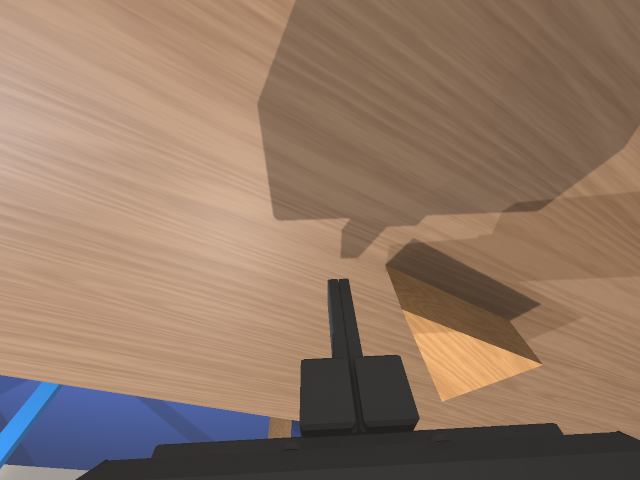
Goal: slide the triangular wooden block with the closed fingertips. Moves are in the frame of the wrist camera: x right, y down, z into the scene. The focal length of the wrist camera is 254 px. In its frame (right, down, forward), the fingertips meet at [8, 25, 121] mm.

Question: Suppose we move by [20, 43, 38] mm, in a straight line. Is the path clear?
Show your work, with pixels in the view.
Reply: Path of the gripper's tip: [337, 292] to [364, 348]
Height above the table: 21 mm to 16 mm
Nothing is in the way.
Answer: Yes.

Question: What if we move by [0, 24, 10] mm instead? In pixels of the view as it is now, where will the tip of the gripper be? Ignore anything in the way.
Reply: [336, 334]

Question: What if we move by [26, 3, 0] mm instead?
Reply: [393, 298]

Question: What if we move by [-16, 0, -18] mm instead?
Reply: [300, 301]

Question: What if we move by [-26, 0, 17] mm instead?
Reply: [287, 285]
